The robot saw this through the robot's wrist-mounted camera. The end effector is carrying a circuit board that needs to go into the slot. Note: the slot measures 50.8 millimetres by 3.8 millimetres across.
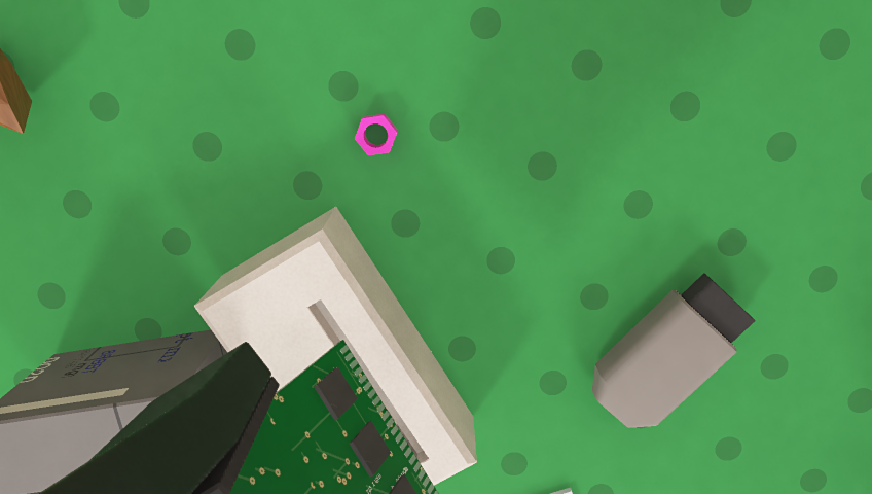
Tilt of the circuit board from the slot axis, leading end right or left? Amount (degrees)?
right, 17 degrees
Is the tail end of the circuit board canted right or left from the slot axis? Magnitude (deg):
left, 17 degrees
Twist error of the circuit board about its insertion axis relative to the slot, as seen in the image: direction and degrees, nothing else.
counterclockwise 2°
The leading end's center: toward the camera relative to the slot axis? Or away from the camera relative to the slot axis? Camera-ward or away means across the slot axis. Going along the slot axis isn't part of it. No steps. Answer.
away
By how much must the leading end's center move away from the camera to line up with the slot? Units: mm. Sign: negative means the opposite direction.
-2.8
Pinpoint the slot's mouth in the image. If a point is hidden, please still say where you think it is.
[370, 385]
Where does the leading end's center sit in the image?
[395, 428]
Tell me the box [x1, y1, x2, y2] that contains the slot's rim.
[307, 299, 429, 465]
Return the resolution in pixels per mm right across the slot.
4.0
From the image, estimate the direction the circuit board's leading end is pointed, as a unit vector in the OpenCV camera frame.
[0.30, -0.21, 0.93]
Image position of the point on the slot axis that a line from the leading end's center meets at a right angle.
[364, 412]
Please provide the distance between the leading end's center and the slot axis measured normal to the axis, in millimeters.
8.3 mm
